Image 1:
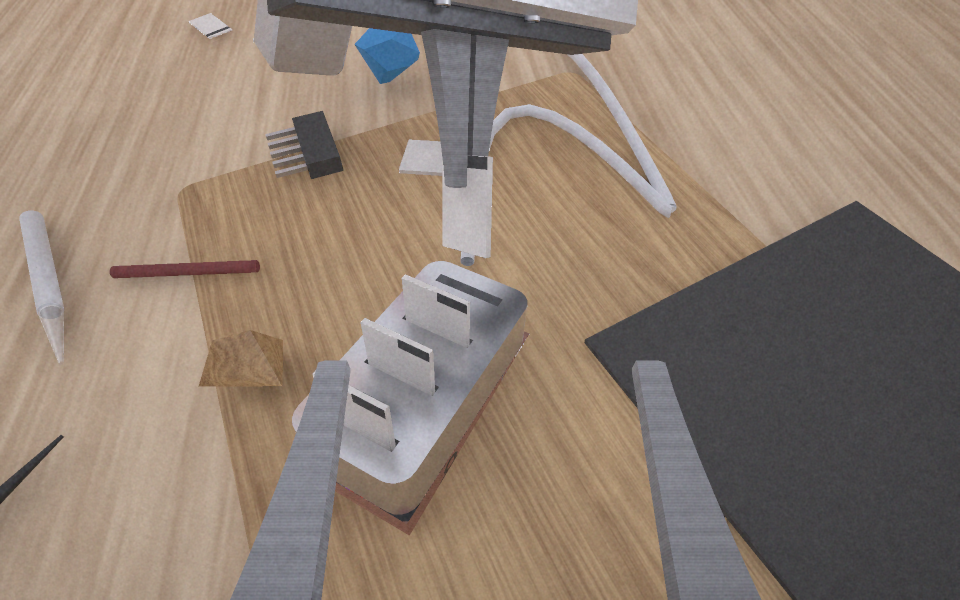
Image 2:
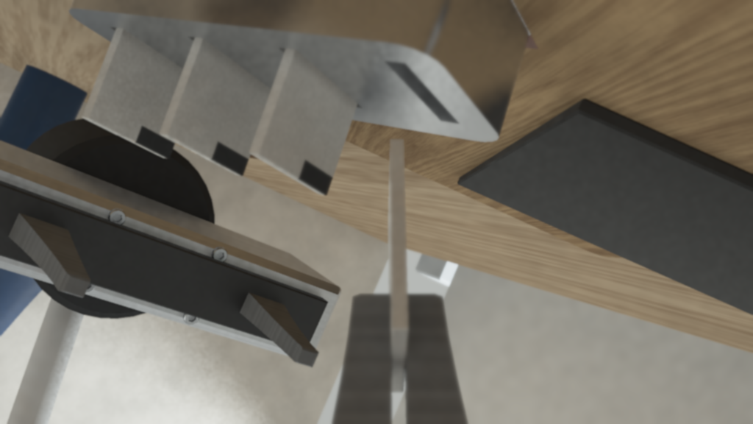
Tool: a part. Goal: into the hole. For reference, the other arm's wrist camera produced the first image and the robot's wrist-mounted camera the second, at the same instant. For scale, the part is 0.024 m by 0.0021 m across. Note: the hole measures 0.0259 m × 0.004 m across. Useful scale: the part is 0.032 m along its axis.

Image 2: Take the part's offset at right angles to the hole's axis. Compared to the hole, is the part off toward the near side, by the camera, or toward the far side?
Toward the near side, 2.1 mm.
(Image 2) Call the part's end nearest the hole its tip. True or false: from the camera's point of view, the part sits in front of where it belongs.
True
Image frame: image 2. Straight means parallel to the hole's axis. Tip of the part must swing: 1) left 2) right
2
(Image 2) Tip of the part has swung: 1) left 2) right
1
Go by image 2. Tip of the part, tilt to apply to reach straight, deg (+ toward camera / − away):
26°
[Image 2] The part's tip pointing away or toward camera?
away
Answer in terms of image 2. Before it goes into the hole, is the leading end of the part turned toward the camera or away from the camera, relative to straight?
away
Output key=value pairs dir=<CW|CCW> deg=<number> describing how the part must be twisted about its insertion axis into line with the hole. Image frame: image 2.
dir=CCW deg=23
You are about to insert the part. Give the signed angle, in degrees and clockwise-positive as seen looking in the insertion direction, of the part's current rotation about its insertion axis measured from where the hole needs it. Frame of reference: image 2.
+23°
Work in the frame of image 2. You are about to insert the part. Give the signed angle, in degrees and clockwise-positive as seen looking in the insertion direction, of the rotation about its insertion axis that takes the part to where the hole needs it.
-23°
